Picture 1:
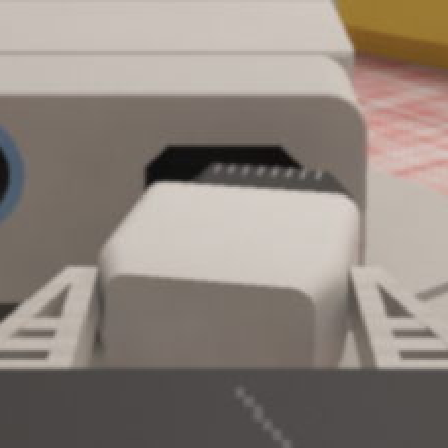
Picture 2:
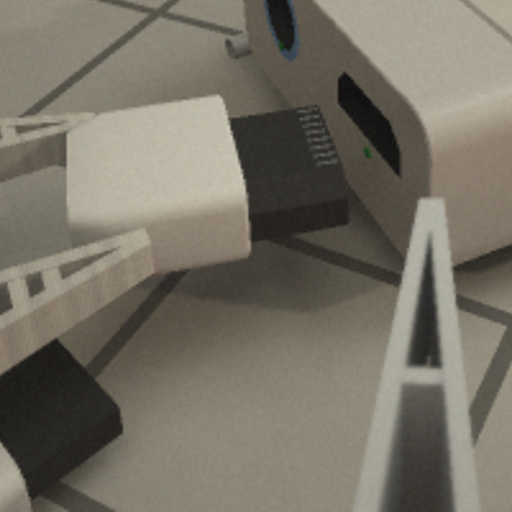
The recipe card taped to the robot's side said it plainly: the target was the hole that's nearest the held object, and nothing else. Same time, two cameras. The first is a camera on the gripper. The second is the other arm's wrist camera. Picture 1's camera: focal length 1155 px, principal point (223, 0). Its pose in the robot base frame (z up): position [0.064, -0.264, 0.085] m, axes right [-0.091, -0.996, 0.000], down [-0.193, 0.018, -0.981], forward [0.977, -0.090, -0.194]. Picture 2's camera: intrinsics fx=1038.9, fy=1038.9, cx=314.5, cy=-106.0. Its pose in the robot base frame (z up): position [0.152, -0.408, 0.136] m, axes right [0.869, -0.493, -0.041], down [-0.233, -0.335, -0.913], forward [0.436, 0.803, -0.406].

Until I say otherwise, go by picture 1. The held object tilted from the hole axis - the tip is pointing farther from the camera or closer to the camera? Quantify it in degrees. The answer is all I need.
farther, 2 degrees
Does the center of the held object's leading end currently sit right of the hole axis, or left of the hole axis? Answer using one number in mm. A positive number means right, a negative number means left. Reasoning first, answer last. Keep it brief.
Tip at (269, 196), hole at (223, 173)
Gap along the axis ≈ 10.2 mm
Pushed straight in, it lands at (267, 172)
Its miss has a component of 43.3 px right
Scale that way ≈ 6.58 px/mm
Offset = 43.3 / 6.58 = 6.6 mm
=> 6.6
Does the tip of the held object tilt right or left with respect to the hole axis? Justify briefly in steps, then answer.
Tip at (269, 196)
30 mm back along its center line: (229, 282)
If it were straight, that would be at (279, 288)
The difference has a component of 49.4 px left
At about 8.47 px/mm, that's 49.4 / 8.47 = 5.8 mm
Its back end leans asin(5.8 / 30) = 11° that way, so its tip points right
=> right
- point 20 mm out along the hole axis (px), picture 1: (223, 224)
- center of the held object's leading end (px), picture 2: (330, 155)
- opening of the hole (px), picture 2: (367, 118)
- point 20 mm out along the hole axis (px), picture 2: (261, 151)
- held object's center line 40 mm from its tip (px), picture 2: (86, 196)
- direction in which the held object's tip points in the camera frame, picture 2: [0.97, -0.11, 0.20]
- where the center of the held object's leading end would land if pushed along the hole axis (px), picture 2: (384, 137)
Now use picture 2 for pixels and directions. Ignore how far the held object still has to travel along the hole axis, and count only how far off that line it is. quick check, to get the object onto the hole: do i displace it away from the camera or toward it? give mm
away from the camera, 5.2 mm
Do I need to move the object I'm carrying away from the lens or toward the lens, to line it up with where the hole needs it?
I need to move it away from the lens.
